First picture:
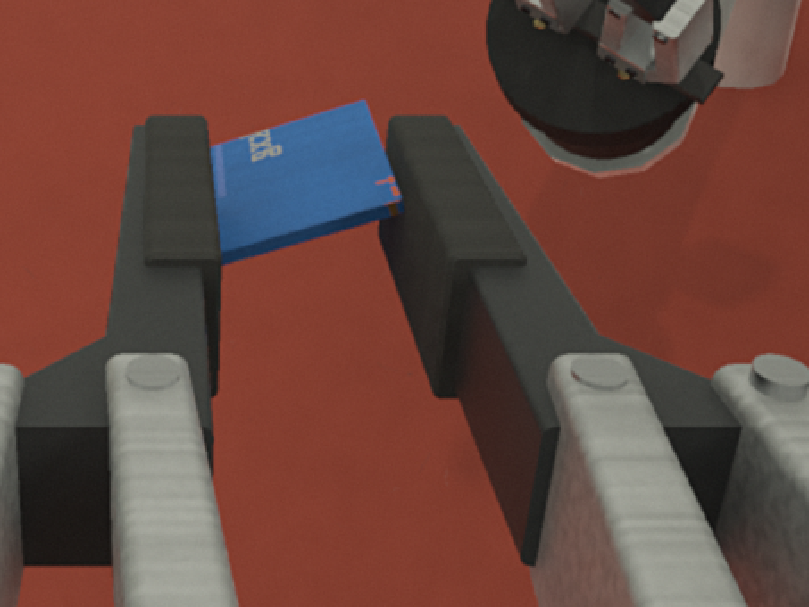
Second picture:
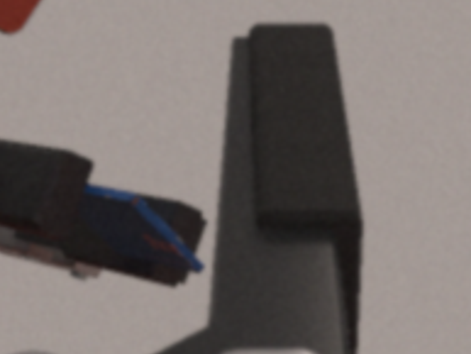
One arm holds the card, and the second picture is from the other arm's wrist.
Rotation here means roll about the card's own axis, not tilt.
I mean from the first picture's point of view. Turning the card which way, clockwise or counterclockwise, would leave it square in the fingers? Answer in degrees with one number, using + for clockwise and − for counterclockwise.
+19

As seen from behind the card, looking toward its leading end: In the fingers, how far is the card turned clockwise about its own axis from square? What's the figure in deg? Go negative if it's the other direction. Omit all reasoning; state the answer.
-19

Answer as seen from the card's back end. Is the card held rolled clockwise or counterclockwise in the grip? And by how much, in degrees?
Counterclockwise, 19°

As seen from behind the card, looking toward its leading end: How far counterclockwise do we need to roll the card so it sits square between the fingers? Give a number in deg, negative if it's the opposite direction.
-19
